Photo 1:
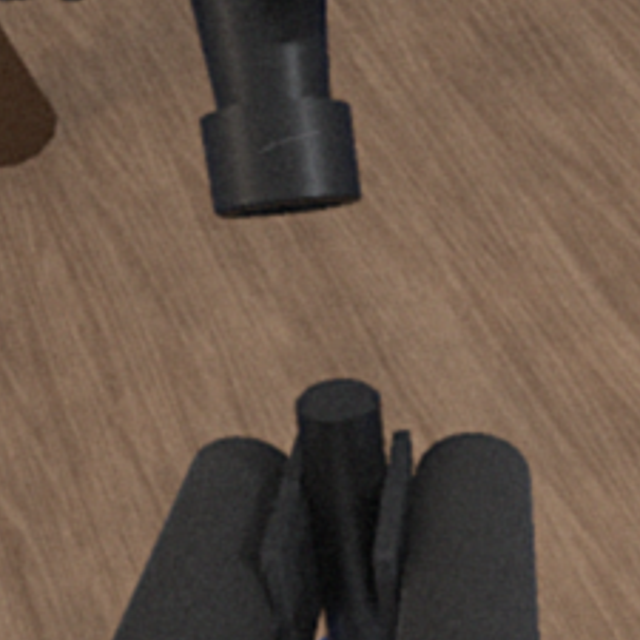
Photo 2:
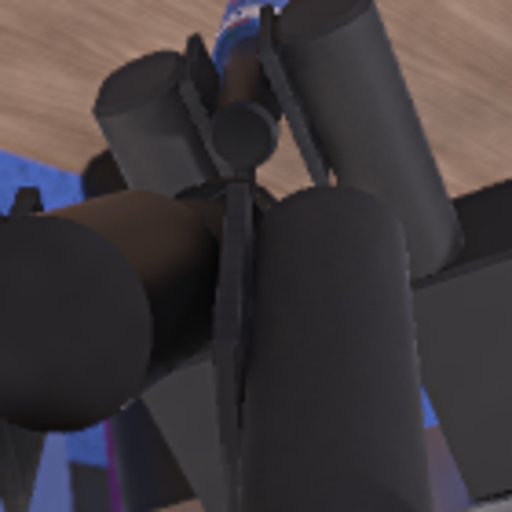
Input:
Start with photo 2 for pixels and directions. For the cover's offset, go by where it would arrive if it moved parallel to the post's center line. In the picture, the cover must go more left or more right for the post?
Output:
More left
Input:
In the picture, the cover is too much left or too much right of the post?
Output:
Too much right
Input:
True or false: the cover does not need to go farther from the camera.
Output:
True
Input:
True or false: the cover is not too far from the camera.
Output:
False
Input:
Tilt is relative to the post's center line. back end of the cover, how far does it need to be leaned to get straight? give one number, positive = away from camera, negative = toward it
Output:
+13.3°
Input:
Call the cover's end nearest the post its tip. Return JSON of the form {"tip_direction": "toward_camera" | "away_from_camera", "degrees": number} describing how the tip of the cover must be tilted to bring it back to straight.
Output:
{"tip_direction": "toward_camera", "degrees": 13.3}
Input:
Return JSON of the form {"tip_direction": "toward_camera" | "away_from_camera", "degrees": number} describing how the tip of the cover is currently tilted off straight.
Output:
{"tip_direction": "away_from_camera", "degrees": 13.3}
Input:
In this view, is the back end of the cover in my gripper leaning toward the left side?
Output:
Yes
